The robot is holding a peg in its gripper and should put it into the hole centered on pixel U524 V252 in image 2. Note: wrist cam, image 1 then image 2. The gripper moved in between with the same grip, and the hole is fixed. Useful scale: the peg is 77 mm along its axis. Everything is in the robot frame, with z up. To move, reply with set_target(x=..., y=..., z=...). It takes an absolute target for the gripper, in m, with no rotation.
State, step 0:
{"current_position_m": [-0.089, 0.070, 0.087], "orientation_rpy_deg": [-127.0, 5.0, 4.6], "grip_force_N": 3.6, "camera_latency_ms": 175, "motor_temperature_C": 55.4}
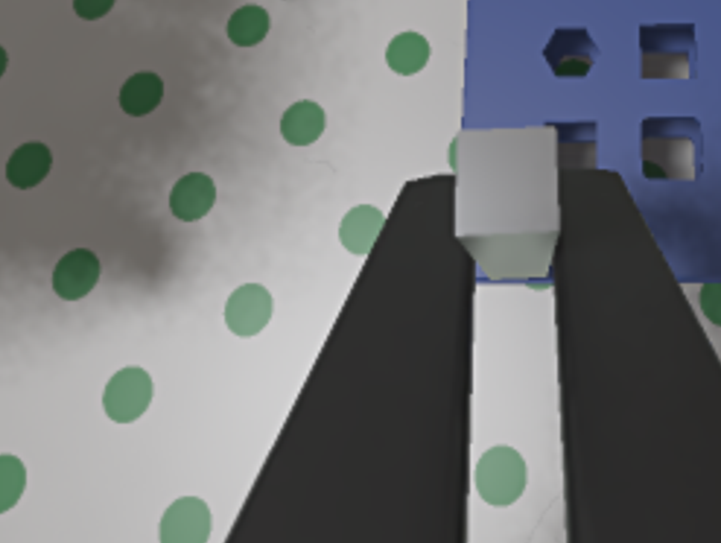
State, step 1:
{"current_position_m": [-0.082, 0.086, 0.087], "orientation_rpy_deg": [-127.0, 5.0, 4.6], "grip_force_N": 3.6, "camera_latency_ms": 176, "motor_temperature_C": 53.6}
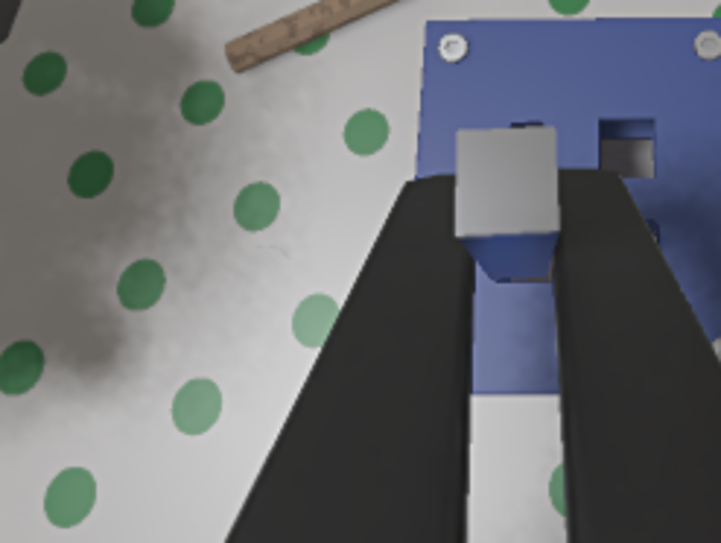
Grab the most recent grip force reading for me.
3.6 N
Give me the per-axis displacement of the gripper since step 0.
[0.007, 0.016, 0.000]
